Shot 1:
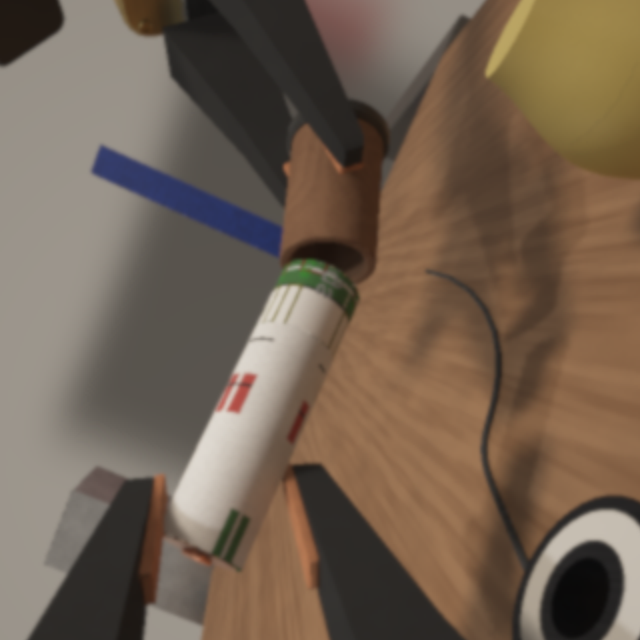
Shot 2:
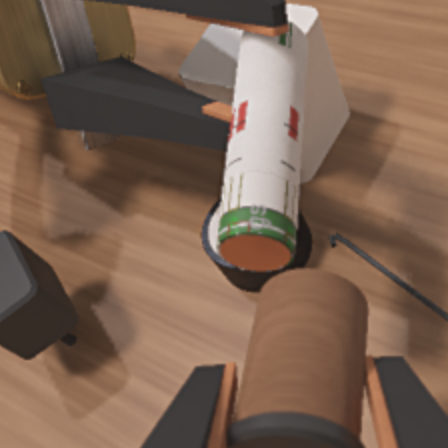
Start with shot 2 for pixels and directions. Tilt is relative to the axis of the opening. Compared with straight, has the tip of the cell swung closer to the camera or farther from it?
farther

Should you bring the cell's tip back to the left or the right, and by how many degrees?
The left, 5.4°

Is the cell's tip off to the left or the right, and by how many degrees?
The right, 5.4°

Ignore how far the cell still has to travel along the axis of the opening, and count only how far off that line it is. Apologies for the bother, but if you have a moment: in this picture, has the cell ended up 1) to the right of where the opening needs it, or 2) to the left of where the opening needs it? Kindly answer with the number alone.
2

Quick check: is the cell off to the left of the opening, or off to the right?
It's off to the left.
